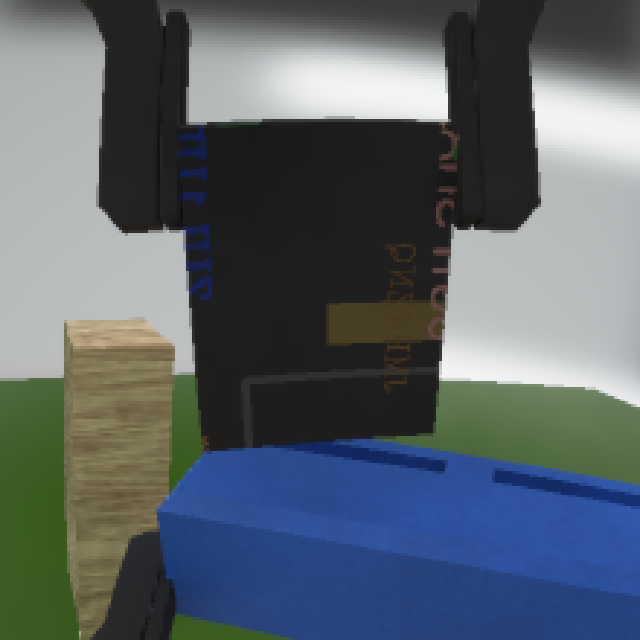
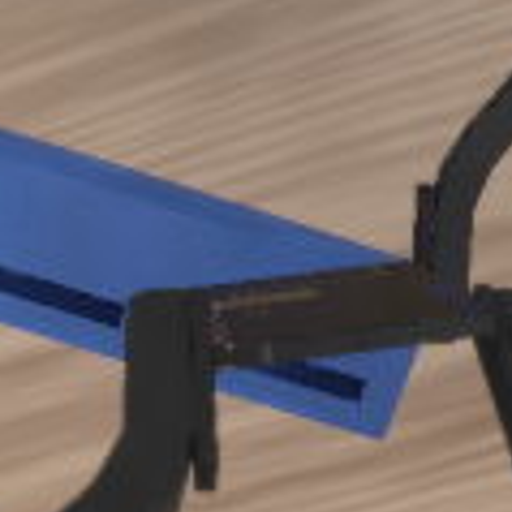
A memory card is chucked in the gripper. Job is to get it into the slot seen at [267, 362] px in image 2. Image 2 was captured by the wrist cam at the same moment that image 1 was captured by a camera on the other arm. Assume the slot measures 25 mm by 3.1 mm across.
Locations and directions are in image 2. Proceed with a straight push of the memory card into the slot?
No. Turn the memory card 25° clockwise, as seen from its rear end. Shift the memory card 3 mm left and 11 mm down in the image. Then slide it straight in.

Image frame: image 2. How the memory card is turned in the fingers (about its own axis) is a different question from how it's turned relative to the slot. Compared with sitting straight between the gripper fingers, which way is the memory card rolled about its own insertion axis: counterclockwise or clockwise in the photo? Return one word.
counterclockwise

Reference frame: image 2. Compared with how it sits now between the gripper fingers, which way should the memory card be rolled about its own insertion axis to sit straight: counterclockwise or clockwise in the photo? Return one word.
clockwise

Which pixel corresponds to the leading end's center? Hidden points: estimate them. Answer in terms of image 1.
(319, 438)

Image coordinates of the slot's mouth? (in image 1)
(344, 451)

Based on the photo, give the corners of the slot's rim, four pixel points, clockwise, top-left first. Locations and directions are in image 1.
(252, 431), (447, 460), (444, 473), (244, 442)

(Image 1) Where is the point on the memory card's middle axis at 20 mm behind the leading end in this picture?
(320, 249)

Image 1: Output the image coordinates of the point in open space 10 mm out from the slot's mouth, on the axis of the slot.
(346, 376)

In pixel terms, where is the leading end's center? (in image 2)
(306, 282)

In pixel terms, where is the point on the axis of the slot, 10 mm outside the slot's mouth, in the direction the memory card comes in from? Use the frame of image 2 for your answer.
(275, 384)

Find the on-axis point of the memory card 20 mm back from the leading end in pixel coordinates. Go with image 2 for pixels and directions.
(334, 314)

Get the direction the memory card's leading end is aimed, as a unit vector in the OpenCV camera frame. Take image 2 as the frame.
[-0.01, -0.19, 0.98]

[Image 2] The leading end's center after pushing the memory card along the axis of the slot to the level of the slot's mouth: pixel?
(297, 270)

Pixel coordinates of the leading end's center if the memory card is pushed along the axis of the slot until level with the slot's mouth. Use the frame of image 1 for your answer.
(318, 502)

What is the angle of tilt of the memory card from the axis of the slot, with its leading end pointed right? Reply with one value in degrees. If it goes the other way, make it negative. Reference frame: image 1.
0
